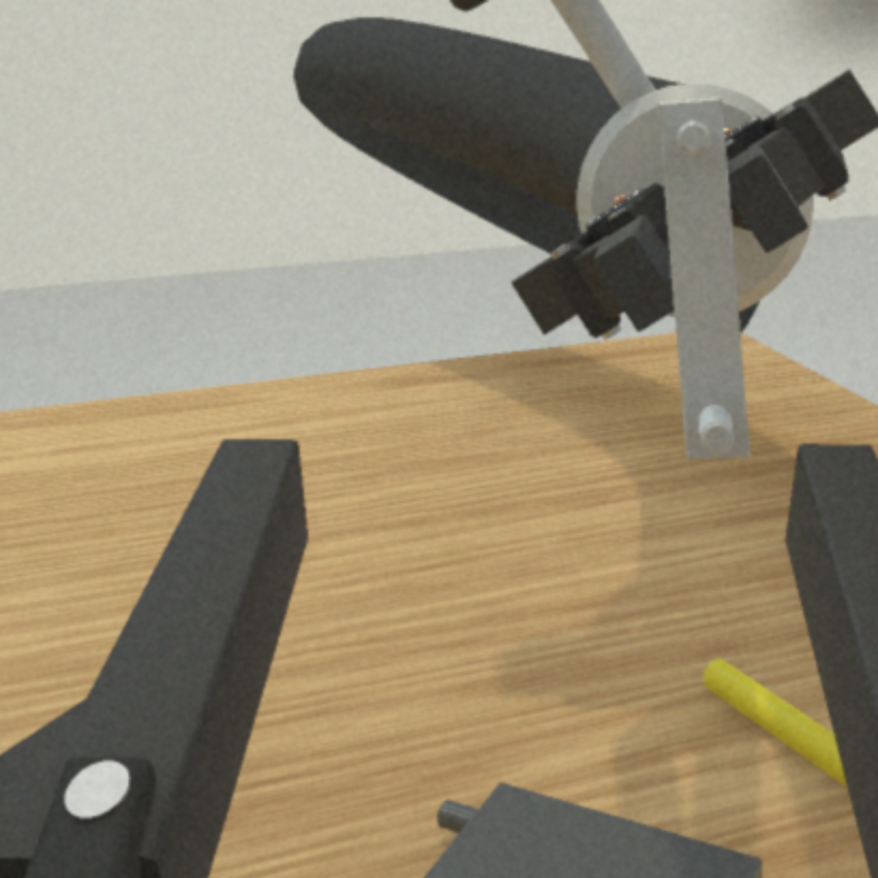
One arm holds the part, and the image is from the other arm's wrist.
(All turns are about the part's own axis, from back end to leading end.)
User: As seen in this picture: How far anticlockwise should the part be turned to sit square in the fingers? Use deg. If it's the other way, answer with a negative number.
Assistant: 28
